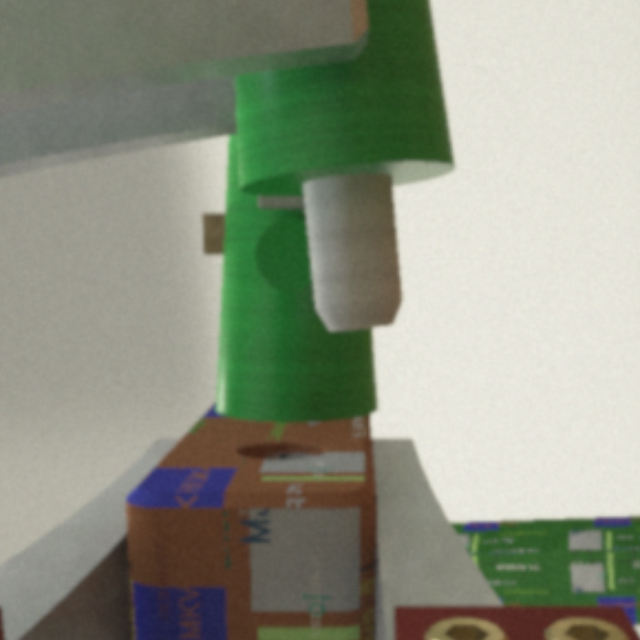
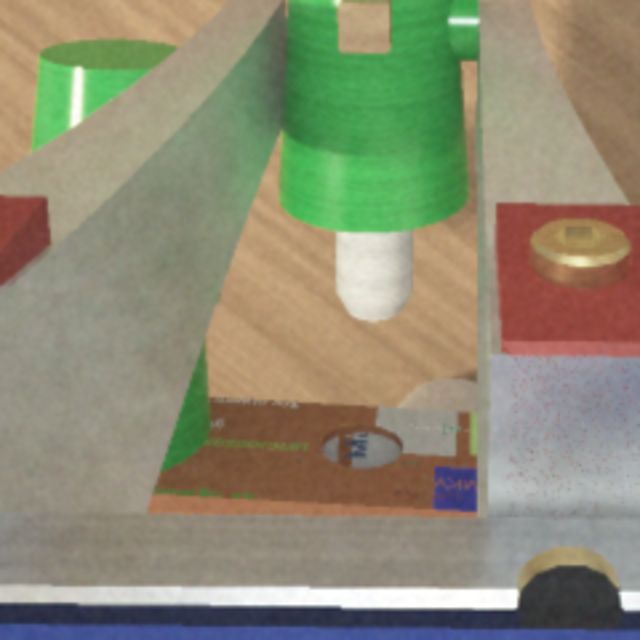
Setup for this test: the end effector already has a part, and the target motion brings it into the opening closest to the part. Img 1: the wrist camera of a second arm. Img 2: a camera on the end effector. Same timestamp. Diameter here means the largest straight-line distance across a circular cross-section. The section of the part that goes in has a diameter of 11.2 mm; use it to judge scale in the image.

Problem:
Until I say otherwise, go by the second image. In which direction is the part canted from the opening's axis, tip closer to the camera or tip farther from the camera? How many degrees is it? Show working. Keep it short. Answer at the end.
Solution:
If it were straight, the part would be seen about 66° from end-on
It's seen about 61° from end-on
Its back end leans 66 - 61 = 5° closer to the camera, so its tip points farther from the camera
Answer: 5° farther
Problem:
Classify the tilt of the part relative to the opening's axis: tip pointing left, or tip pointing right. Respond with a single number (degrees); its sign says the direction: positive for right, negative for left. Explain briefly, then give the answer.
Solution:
Tip at [375, 306]
30 mm back along its center line: [374, 114]
If it were straight, that would be at [387, 108]
The difference has a component of 12.5 px left
At about 7.13 px/mm, that's 12.5 / 7.13 = 1.8 mm
Its back end leans asin(1.8 / 30) = 3° that way, so its tip points right
Answer: 3
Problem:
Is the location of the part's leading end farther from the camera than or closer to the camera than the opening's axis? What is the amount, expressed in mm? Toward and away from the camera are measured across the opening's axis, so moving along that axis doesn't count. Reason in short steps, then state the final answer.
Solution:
The second image: tip at [375, 306], opening at [362, 444]
The first image: tip at [361, 328], opening at [281, 450]
Let g be the gap along the axis, d the offset away from the second image's camera, and s the offset to the right in the second image
s ≈ 0.8 mm
In the second image it looks 19.2 mm out along the axis: 0.86 g + 0.5 d = 19.2
In the first image it looks 10.5 mm across the axis (right is positive): 1.0 d - 0.03 s = 10.5
Solving: g = 16.2 mm, d = 10.5 mm
Answer: 10.5 mm farther
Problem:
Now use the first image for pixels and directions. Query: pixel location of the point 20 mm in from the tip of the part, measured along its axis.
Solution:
[346, 167]
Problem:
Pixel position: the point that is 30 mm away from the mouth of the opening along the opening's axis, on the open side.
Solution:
[277, 215]
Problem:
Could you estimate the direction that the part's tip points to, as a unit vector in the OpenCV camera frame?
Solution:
[0.10, 0.98, 0.17]
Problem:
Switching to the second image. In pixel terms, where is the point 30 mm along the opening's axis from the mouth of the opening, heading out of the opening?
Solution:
[373, 242]
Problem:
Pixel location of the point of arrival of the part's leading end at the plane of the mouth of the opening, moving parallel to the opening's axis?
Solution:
[369, 407]
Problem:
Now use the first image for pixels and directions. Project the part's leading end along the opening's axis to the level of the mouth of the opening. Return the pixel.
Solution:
[361, 450]
